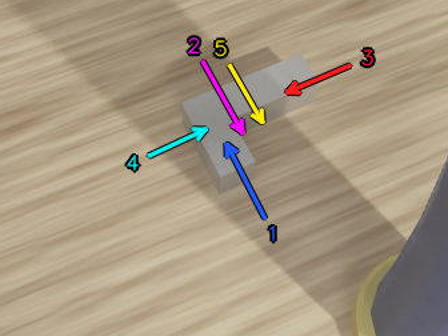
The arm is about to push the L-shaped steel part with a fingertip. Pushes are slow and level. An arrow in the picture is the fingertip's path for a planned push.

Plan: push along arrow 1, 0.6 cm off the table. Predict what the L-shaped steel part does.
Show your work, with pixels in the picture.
The push goes from [264, 217] to [226, 144].
In the picture, it goes mostly up.
The center of mass is at [242, 117]. Projected to the push's height, it's at [241, 123].
The push's line passes left of the center of mass.
Pushing up, left of the center of mass, turns it clockwise.
Answer: It slides, and turns clockwise by about 25° (seen from above).
